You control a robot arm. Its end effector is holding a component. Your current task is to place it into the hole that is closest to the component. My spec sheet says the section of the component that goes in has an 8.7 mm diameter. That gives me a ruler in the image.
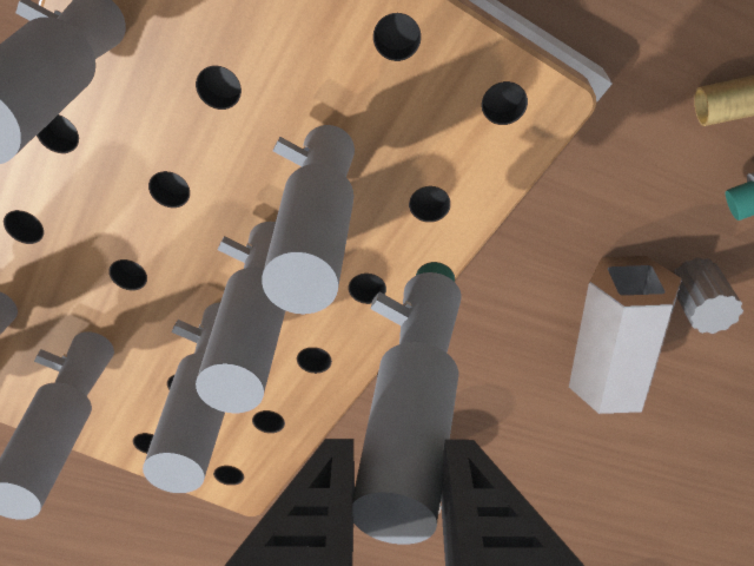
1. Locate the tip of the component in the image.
[435, 276]

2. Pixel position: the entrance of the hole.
[429, 204]

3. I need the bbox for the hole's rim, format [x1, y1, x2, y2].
[410, 187, 449, 221]

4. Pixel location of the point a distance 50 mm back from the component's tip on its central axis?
[403, 459]

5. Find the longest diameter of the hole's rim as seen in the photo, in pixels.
39 px

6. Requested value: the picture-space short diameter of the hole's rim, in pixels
34 px

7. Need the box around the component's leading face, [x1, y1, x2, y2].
[417, 261, 454, 291]

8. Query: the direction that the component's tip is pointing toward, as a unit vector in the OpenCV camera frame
[0.17, -0.63, 0.76]

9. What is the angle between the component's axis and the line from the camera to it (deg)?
39°

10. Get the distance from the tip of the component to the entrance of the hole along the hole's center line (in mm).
29.5 mm

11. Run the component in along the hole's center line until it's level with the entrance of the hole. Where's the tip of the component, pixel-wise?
[433, 209]

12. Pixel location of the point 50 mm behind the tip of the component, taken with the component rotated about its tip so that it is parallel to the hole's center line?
[442, 451]

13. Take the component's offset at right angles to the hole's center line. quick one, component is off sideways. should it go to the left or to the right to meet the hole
to the left

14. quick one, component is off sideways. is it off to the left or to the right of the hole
to the right

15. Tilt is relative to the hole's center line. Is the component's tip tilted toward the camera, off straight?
Yes.

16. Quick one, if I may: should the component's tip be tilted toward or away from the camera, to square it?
Away

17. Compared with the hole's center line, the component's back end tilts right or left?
Left

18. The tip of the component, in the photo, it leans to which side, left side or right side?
right

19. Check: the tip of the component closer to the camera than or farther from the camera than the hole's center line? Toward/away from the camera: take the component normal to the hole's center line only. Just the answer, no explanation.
Farther

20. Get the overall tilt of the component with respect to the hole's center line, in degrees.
8°
